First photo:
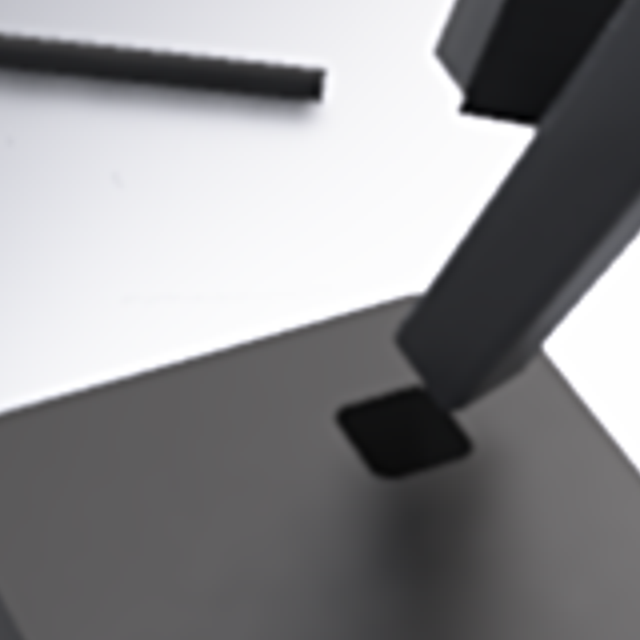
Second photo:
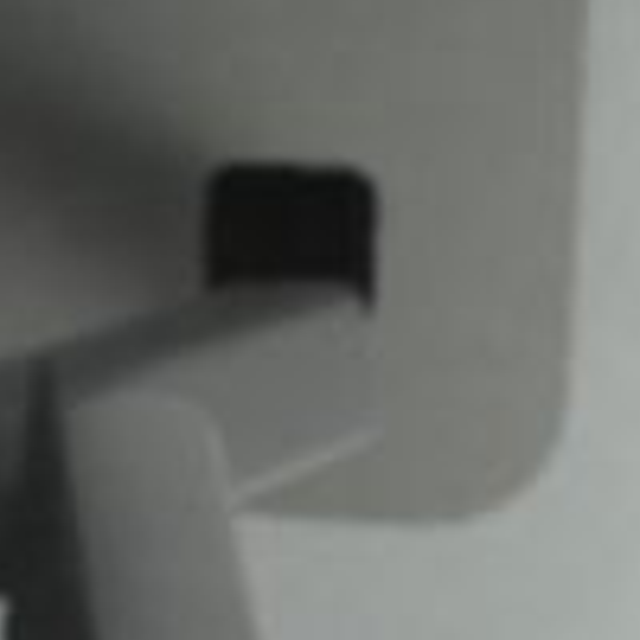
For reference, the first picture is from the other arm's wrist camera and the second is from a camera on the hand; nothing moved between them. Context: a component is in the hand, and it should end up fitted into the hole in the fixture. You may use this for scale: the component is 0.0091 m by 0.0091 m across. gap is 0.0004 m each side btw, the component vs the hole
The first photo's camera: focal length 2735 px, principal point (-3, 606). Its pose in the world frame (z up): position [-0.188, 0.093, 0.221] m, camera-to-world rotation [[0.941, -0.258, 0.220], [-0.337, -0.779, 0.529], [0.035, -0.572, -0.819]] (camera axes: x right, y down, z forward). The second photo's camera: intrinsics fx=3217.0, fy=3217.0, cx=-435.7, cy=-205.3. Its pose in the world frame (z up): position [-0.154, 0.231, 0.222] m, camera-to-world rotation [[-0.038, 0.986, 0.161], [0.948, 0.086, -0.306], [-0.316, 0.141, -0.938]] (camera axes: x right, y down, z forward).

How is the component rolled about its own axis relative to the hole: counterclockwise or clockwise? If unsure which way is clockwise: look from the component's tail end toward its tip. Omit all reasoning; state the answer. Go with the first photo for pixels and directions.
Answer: counterclockwise
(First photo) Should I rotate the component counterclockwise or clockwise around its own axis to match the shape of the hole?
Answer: clockwise
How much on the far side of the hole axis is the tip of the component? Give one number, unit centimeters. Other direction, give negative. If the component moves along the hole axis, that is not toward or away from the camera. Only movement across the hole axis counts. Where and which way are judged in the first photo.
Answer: +0.3
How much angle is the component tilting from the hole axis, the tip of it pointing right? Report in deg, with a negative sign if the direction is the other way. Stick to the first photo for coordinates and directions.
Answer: -11
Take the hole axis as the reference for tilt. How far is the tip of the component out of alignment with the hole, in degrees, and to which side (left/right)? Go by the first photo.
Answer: 11 degrees, left
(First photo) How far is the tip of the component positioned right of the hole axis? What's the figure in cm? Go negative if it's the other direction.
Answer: +0.4
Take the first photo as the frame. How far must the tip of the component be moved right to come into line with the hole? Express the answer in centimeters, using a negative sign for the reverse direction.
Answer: -0.4
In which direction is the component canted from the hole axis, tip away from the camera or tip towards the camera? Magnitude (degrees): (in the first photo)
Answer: away, 27 degrees
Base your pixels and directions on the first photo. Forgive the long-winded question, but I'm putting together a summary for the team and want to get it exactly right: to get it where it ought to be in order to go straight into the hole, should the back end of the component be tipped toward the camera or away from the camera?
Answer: Away
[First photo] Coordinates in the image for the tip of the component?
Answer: (460, 348)
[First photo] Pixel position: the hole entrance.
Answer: (403, 431)
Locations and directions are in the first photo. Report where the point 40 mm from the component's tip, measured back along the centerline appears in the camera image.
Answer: (607, 161)
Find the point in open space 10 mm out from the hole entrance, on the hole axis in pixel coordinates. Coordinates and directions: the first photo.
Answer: (415, 345)
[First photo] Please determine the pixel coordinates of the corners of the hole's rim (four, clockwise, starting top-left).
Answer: (326, 410), (427, 379), (482, 453), (378, 485)
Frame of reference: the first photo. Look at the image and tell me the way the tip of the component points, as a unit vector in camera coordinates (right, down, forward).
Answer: [-0.09, 0.23, 0.97]
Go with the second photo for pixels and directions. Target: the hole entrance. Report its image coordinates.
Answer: (289, 244)
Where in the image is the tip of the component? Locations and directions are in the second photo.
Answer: (294, 365)
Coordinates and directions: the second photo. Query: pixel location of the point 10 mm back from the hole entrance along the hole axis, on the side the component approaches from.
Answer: (295, 296)
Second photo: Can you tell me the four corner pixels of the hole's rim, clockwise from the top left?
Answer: (205, 157), (381, 165), (375, 332), (199, 322)
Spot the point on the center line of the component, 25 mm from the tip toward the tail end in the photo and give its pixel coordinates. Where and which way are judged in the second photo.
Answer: (61, 451)
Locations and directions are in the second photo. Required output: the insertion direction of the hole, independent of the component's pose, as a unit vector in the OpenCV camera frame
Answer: [0.19, -0.15, 0.97]
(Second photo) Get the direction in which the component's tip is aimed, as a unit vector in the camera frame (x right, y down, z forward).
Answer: [0.63, -0.03, 0.77]
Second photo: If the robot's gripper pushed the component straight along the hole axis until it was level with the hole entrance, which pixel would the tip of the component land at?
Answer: (290, 321)
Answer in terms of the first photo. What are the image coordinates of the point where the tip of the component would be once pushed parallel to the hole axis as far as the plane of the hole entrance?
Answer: (450, 416)
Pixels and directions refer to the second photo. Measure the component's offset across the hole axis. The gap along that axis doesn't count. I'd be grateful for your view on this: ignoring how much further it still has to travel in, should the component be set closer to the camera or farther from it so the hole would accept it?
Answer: closer
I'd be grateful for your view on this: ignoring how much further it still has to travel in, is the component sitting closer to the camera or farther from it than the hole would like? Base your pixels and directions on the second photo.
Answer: farther
